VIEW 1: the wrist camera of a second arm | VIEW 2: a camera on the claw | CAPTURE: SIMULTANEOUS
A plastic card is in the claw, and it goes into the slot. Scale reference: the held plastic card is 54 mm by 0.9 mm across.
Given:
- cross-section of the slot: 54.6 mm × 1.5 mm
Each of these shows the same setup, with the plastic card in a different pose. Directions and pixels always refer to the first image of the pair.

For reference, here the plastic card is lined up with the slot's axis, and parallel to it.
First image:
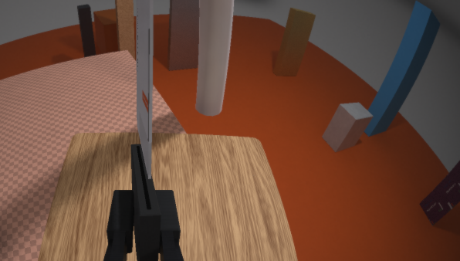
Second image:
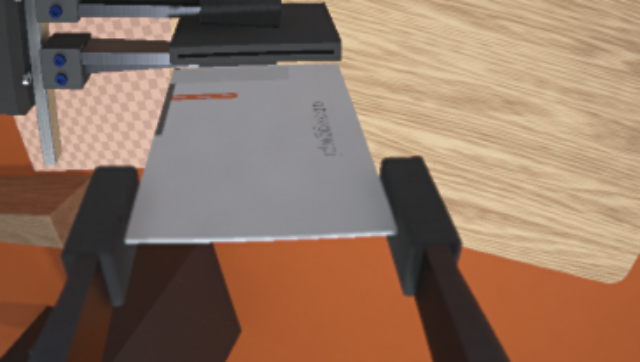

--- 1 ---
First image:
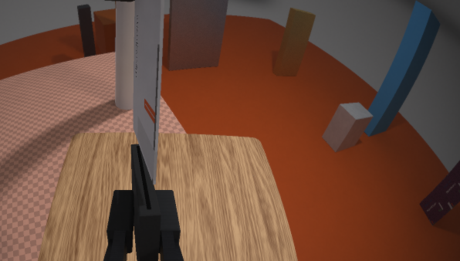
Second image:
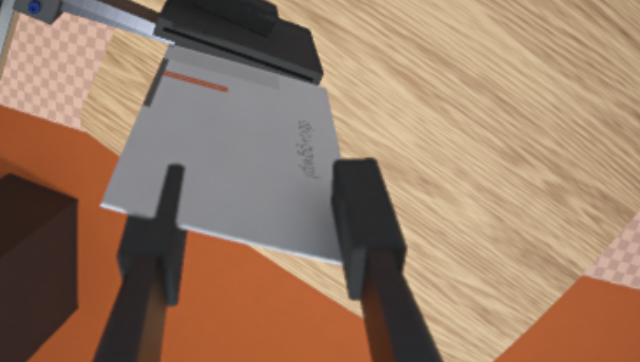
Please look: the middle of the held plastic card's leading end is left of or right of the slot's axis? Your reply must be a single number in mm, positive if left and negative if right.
0.2
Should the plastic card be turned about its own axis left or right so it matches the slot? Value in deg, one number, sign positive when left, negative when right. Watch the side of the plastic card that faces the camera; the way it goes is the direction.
4
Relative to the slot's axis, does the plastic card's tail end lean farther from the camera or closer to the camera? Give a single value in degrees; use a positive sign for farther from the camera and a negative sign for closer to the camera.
-1
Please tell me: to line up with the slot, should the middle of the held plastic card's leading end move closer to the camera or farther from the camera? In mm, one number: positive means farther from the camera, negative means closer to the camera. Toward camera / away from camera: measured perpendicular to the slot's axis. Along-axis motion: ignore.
-3.4
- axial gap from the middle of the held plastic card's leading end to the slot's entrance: 8.2 mm

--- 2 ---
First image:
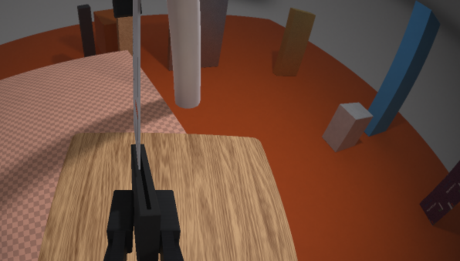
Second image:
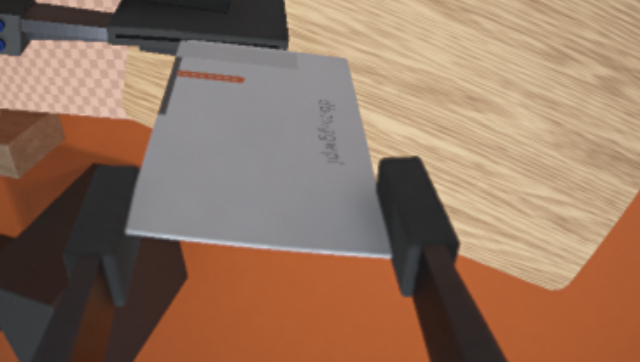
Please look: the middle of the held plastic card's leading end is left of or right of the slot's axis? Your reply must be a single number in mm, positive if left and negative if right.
2.6
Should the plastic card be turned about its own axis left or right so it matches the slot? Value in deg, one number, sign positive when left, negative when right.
-1
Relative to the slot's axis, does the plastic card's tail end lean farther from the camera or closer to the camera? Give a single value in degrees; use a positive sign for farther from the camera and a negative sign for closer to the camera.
-2
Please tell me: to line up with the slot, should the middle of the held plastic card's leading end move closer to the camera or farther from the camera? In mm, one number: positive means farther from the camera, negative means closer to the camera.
-22.1
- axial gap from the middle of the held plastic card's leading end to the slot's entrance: 3.7 mm
